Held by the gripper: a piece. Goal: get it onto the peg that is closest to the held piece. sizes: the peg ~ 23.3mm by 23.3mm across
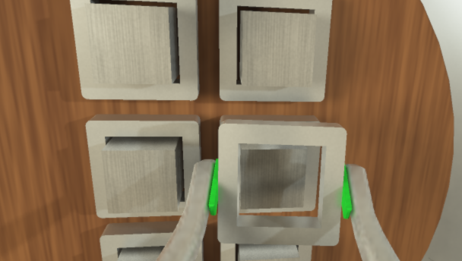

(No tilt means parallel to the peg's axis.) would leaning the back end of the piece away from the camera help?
yes

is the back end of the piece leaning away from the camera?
no

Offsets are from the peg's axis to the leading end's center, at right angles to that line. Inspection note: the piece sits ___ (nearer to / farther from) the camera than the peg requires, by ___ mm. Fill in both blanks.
Nearer to, 5.1 mm

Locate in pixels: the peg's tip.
[273, 179]

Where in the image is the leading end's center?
[280, 178]

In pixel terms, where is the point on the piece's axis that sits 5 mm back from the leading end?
[280, 182]

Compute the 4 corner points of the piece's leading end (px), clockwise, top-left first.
[222, 118], [341, 123], [333, 233], [221, 230]

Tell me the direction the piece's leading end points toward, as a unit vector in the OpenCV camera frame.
[-0.03, -0.19, 0.98]

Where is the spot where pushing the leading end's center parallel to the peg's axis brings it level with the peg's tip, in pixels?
[275, 165]

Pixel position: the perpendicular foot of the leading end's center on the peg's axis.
[277, 193]

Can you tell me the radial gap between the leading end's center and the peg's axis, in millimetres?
5.6 mm
